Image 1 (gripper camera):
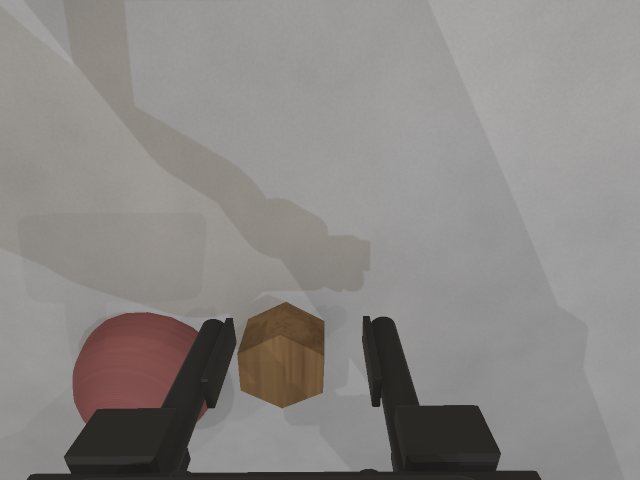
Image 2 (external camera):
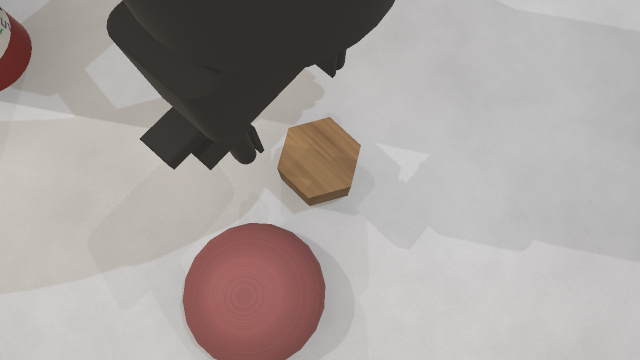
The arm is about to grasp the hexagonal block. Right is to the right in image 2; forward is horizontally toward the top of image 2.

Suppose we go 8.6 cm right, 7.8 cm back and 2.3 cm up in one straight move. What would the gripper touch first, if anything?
Nothing
